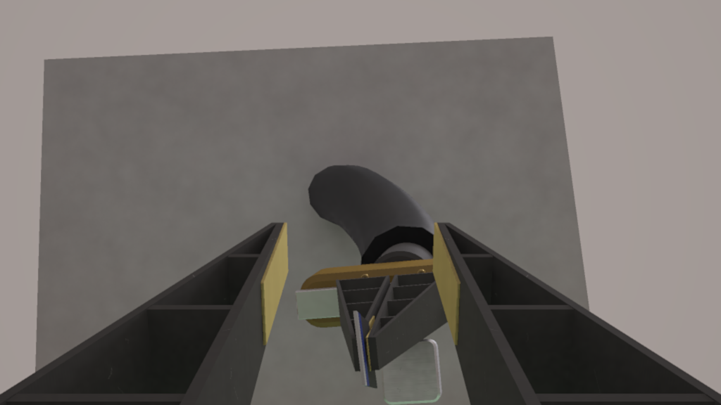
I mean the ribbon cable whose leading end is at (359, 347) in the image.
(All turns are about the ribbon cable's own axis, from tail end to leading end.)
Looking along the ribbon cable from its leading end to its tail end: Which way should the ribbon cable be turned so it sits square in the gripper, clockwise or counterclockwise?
clockwise
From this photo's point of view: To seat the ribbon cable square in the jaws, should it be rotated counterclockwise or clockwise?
clockwise
